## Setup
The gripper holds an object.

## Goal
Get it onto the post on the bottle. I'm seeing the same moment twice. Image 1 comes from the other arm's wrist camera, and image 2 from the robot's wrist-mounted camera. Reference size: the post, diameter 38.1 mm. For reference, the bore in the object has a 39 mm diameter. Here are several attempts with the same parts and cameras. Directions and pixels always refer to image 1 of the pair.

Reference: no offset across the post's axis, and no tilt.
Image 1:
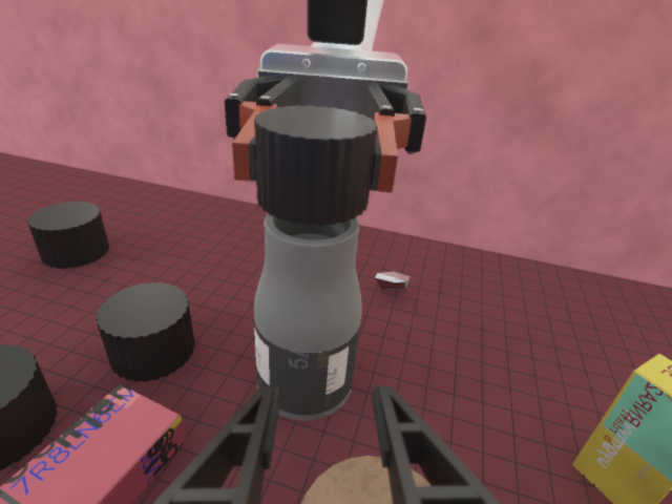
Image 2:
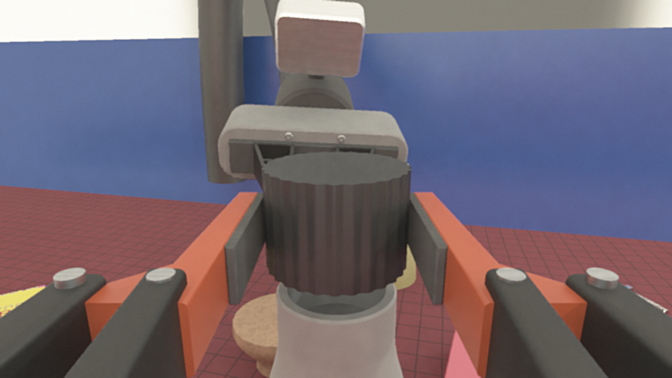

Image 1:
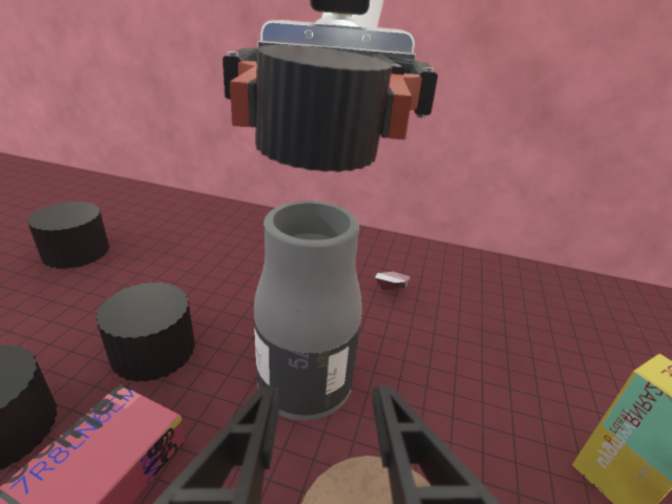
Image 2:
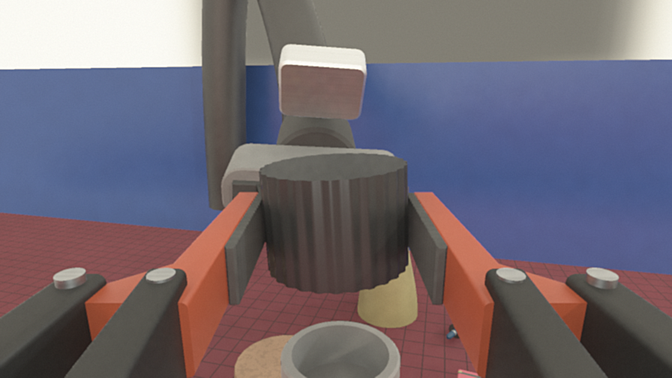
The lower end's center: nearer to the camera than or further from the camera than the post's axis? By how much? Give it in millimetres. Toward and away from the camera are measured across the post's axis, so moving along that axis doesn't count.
nearer, 2.8 mm
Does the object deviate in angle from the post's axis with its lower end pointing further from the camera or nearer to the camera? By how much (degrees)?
0°

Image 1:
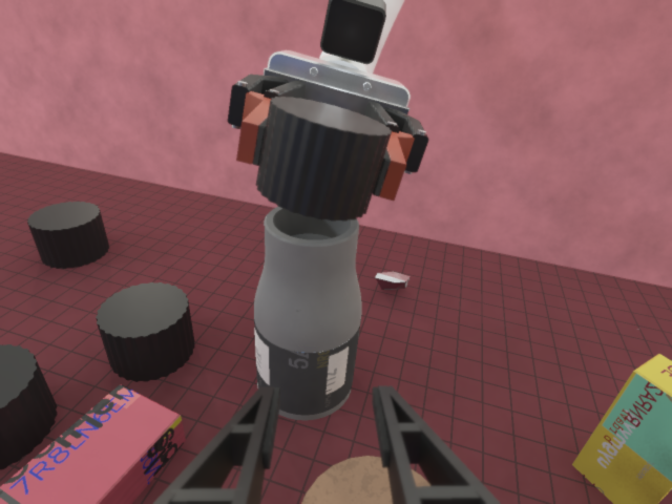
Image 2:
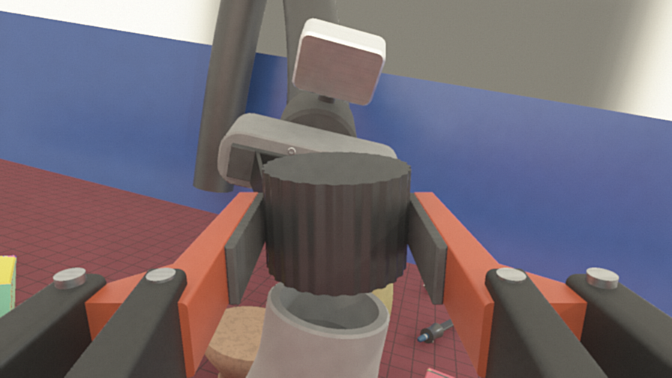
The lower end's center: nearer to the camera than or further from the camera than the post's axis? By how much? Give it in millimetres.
nearer, 3.1 mm
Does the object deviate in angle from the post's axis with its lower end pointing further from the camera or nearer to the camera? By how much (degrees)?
nearer, 4°
